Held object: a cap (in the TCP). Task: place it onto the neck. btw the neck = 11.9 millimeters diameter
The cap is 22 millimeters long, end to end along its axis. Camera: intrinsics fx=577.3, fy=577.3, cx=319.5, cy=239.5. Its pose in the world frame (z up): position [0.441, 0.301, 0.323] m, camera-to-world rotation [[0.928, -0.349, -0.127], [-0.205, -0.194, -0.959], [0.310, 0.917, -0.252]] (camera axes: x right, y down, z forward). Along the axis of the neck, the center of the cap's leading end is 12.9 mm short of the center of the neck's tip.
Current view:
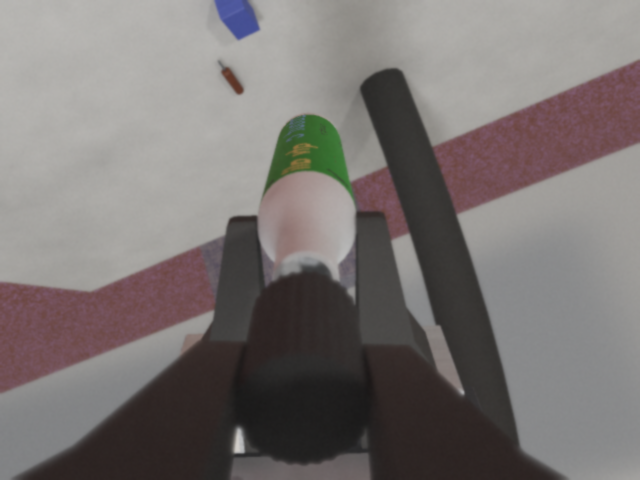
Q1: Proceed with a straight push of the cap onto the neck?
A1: Yes. It's lined up and straight, so slide it straight on.

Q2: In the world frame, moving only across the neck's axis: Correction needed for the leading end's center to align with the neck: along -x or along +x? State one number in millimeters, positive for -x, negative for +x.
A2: 0.0

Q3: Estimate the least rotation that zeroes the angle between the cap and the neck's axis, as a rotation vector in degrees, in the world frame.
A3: [0, 0, 0]

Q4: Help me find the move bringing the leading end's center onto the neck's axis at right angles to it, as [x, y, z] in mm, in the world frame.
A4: [0.0, 0.0, 0.0]

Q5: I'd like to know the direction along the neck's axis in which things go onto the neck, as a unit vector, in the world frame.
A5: [0.00, -0.82, -0.58]
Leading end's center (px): [305, 318]
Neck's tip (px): [305, 282]
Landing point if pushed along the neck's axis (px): [305, 282]
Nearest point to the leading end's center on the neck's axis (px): [304, 318]
